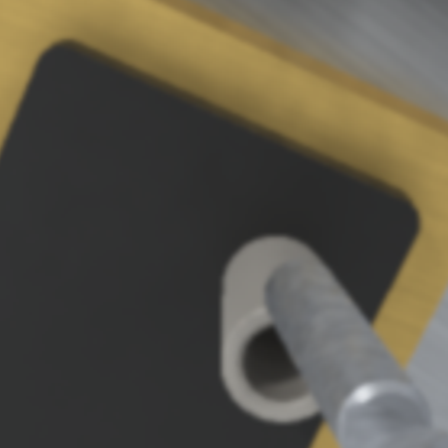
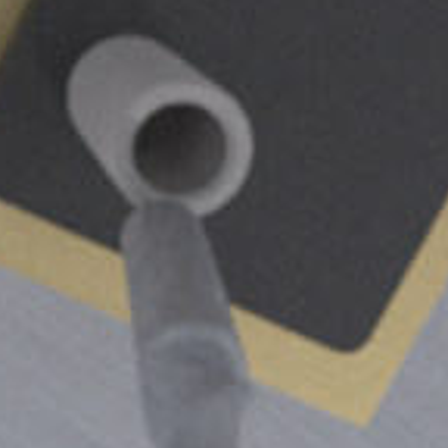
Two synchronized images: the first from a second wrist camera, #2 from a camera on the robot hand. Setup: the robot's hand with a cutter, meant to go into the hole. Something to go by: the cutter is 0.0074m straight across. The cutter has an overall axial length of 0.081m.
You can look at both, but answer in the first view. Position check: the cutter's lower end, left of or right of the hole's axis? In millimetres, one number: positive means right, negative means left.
3
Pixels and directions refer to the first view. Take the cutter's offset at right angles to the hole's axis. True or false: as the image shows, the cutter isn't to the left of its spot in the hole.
True
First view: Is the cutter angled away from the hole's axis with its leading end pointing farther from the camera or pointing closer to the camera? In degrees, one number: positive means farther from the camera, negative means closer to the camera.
-1
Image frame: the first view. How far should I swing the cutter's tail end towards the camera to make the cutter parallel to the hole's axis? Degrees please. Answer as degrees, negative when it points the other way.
1
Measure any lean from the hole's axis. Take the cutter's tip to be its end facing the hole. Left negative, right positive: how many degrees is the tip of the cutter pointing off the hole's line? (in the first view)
-7°
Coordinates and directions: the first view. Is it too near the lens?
Yes
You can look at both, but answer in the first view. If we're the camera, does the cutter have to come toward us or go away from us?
away from us
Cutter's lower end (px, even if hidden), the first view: (298, 292)
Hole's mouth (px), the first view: (283, 364)
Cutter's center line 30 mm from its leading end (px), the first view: (366, 398)
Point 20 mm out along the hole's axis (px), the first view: (292, 440)
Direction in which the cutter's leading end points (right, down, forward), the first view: [-0.13, -0.27, 0.95]
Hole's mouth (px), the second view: (181, 150)
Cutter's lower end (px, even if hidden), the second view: (162, 237)
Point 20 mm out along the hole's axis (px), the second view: (234, 204)
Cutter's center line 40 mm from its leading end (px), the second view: (198, 398)
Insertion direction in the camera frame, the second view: [0.00, -0.22, 0.98]
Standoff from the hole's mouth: 1 mm
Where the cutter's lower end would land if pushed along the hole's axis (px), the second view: (161, 236)
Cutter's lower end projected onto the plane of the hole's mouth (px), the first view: (298, 290)
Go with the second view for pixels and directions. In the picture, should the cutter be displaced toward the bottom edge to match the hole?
No
